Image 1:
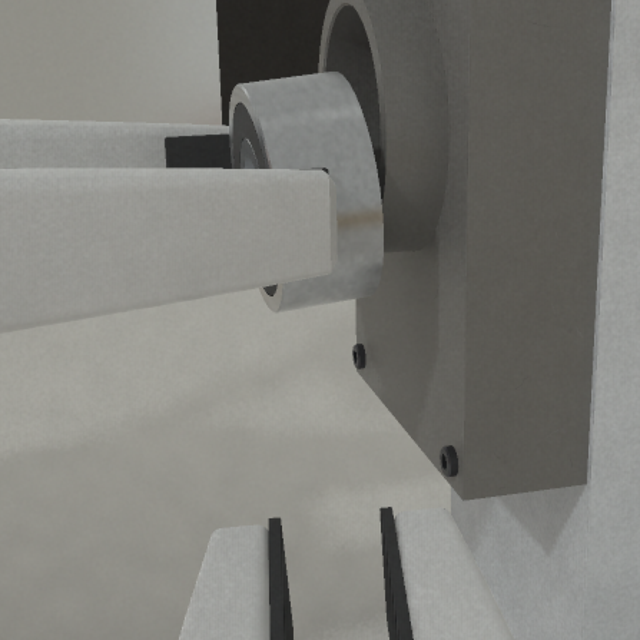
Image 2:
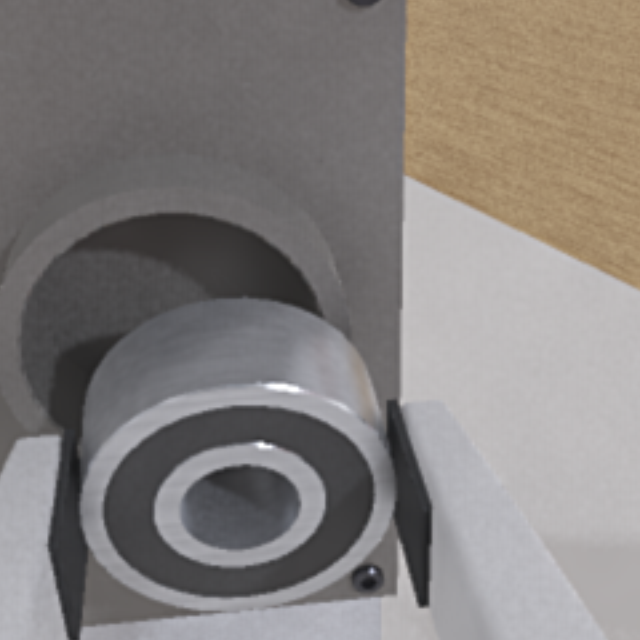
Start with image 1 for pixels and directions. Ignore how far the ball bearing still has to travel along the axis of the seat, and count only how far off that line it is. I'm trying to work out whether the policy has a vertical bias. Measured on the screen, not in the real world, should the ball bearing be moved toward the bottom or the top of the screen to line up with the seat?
Top
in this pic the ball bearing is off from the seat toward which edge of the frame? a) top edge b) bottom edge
b
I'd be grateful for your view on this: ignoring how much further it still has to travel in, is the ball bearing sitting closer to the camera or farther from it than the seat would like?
closer
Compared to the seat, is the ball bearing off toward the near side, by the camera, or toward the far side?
Toward the near side, 5.1 mm.
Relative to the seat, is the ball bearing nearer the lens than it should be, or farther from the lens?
Nearer
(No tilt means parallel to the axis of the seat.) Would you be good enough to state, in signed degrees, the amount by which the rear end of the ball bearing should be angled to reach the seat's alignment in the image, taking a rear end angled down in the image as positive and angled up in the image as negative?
-5°
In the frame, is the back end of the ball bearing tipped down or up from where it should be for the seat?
down
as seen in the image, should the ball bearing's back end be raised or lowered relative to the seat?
it should be raised.
